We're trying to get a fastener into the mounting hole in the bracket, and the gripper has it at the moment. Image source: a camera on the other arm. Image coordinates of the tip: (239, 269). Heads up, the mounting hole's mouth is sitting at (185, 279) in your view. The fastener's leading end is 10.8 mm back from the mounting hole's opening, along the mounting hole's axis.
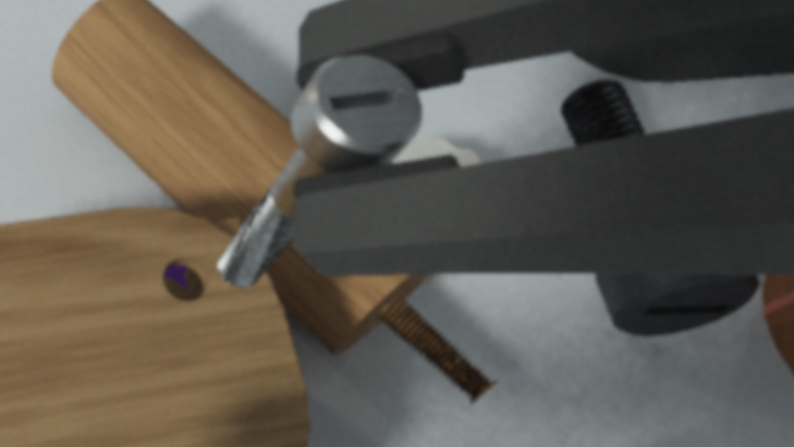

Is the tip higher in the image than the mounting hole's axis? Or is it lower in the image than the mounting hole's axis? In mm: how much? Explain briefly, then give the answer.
Tip at (239, 269), mounting hole at (185, 279)
Gap along the axis ≈ 10.8 mm
Pushed straight in, it lands at (216, 296)
Its miss has a component of 16.8 px toward the bottom of the picture
Scale that way ≈ 6.37 px/mm
Offset = 16.8 / 6.37 = 2.6 mm
Answer: lower, 2.6 mm
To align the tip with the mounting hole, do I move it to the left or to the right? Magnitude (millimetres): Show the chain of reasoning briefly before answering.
Tip at (239, 269), mounting hole at (185, 279)
Gap along the axis ≈ 10.8 mm
Pushed straight in, it lands at (216, 296)
Its miss has a component of 29.2 px to the right
Scale that way ≈ 6.69 px/mm
Offset = 29.2 / 6.69 = 4.4 mm
Answer: left, 4.4 mm
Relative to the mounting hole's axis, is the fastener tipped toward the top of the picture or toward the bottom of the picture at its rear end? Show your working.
Tip at (239, 269)
30 mm back along its center line: (327, 153)
If it were straight, that would be at (327, 164)
The difference has a component of 10.8 px toward the top of the picture
At about 8.45 px/mm, that's 10.8 / 8.45 = 1.3 mm
Its rear end leans asin(1.3 / 30) = 2° that way, so its tip points toward the bottom of the picture
Answer: up
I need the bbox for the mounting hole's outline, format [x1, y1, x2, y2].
[162, 257, 208, 301]
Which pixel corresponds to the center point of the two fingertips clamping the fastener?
(303, 144)
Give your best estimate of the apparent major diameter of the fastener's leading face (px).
43 px
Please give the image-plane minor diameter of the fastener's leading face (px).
37 px
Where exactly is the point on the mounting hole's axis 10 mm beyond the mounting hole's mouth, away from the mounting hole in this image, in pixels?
(204, 252)
